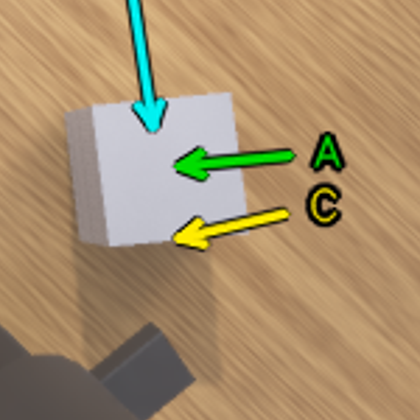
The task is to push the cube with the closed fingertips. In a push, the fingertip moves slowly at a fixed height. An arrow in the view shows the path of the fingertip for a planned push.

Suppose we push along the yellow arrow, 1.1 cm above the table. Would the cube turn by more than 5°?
Yes.
